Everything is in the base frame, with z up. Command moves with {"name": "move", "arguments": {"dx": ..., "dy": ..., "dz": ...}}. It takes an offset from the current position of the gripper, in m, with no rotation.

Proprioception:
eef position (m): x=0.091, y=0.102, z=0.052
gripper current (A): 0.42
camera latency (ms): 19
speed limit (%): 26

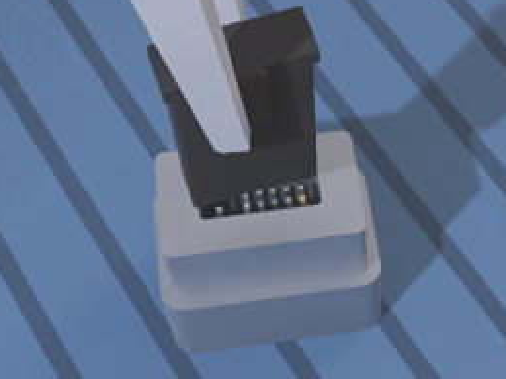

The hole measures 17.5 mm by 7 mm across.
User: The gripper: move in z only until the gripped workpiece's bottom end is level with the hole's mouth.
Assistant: {"name": "move", "arguments": {"dx": 0.000, "dy": 0.000, "dz": -0.012}}
